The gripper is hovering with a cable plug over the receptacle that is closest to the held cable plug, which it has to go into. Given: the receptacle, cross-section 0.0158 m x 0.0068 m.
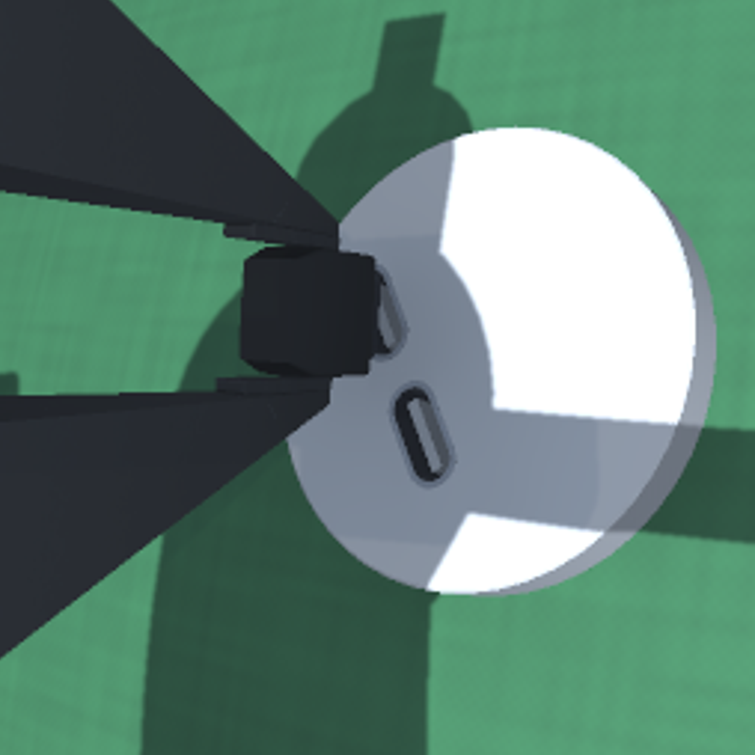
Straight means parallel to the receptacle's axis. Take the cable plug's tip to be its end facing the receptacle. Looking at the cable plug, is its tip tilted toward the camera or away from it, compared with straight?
away

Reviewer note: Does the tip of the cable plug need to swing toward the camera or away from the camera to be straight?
The tip needs to swing 13° toward the camera.

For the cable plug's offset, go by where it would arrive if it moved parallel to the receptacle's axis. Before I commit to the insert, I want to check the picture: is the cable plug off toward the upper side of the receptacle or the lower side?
It's off toward the lower side in the picture.

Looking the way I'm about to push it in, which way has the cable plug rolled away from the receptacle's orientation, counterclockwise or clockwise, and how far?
Clockwise, 34°.

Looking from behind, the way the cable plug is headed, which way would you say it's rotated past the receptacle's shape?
Clockwise.

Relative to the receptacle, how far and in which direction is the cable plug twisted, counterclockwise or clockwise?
It's twisted 34° clockwise.

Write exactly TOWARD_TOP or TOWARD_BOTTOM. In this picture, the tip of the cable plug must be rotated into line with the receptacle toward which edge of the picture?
TOWARD_BOTTOM

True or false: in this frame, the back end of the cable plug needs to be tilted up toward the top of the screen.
True
